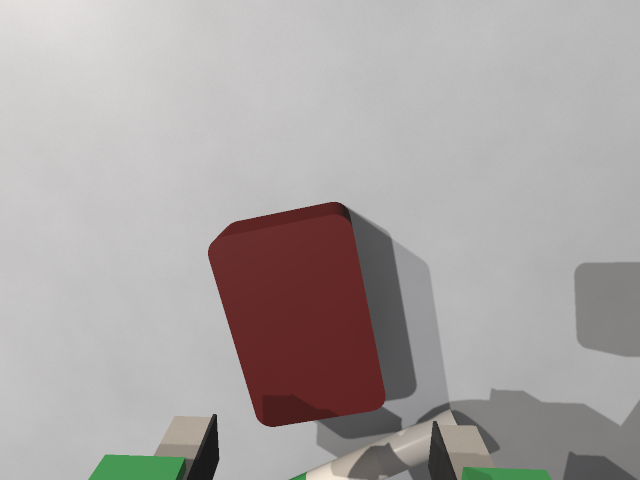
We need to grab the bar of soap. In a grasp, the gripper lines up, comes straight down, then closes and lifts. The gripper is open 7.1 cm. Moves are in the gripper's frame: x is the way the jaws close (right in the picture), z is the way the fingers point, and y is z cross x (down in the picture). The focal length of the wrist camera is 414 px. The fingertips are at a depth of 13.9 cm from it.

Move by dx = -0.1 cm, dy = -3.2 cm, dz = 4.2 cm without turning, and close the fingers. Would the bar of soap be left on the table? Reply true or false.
true
